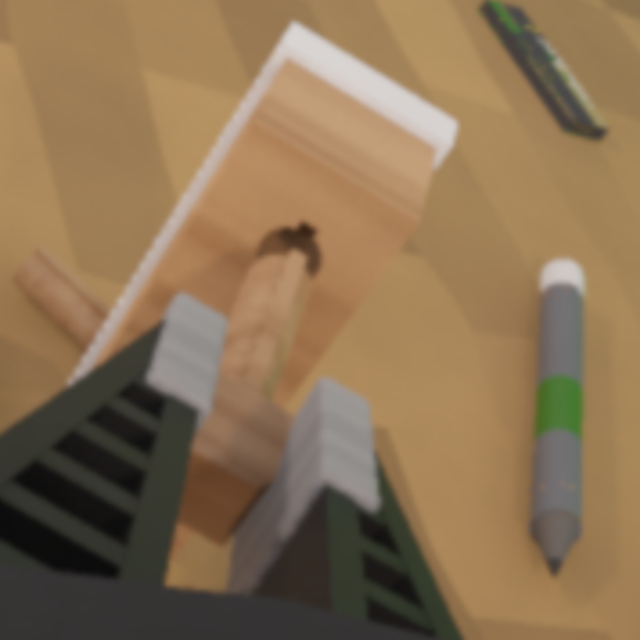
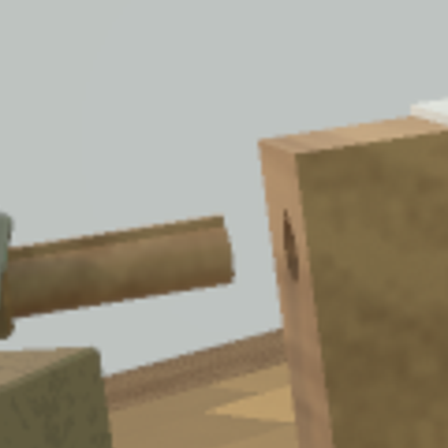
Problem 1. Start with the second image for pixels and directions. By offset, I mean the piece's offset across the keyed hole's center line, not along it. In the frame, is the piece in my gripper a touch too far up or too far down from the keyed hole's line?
up
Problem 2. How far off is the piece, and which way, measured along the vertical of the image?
1.0 mm toward the top
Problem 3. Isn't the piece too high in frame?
Yes
